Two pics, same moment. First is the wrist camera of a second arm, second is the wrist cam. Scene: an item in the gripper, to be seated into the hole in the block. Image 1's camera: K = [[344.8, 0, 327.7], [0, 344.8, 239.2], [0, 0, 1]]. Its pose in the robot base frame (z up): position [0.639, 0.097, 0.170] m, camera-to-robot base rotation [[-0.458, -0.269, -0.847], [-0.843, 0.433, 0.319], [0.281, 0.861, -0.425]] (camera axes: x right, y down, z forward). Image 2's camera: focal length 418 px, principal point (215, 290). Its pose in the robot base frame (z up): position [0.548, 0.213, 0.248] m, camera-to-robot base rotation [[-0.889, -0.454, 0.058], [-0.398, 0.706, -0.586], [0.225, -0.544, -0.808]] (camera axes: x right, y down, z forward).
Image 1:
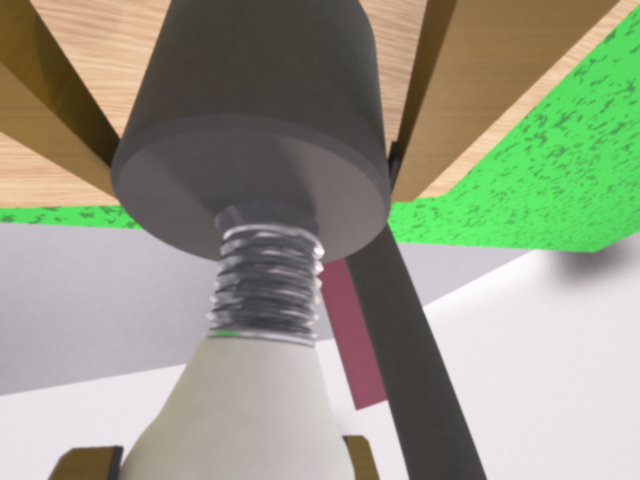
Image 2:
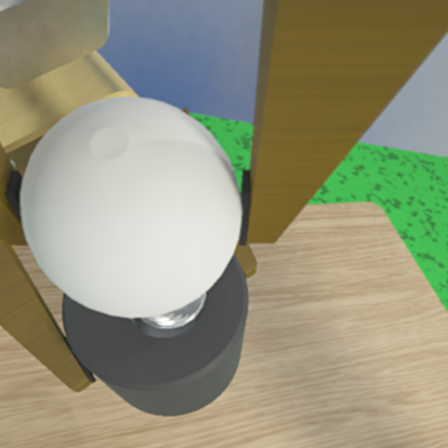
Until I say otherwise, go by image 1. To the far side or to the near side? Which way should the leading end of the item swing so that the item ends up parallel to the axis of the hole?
far side
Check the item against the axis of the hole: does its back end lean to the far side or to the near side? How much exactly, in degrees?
far side, 5°
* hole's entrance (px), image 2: (165, 301)
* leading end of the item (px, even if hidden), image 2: (168, 293)
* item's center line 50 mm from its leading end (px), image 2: (140, 222)
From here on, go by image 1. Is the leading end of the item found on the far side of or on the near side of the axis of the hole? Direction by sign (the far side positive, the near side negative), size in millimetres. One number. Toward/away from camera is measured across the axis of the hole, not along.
-0.5
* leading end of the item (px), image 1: (274, 241)
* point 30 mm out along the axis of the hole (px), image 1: (257, 347)
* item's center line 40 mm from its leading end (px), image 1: (250, 415)
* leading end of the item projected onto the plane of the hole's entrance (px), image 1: (275, 229)
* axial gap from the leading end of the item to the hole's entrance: 3.6 mm
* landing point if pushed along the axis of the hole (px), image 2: (169, 297)
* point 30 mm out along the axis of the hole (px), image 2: (152, 259)
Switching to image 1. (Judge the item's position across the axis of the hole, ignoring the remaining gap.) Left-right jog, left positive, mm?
1.8 mm
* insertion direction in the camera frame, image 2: [0.01, 0.42, 0.91]
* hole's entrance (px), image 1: (268, 229)
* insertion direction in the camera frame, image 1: [0.00, -0.89, 0.45]
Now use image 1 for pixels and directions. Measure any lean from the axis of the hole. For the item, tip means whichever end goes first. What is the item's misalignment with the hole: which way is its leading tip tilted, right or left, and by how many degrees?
Right, 3 degrees
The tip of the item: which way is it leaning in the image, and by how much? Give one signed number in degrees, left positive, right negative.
-3°
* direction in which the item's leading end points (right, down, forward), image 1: [0.06, -0.92, 0.39]
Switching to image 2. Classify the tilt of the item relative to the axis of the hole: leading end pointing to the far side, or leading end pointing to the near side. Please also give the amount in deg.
far side, 5°
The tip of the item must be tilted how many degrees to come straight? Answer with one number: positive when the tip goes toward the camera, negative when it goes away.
+5°
